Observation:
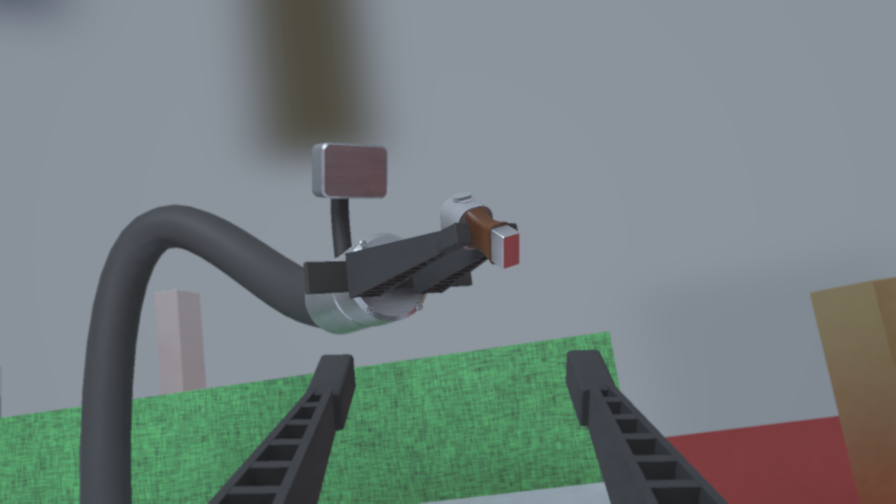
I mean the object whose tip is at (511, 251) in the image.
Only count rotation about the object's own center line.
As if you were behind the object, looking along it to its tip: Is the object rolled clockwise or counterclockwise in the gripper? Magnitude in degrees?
Clockwise, 15 degrees
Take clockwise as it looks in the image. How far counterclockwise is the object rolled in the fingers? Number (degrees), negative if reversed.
15
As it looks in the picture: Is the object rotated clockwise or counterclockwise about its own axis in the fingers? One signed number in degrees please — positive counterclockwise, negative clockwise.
15
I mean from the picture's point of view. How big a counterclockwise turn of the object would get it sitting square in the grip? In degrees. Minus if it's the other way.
-15
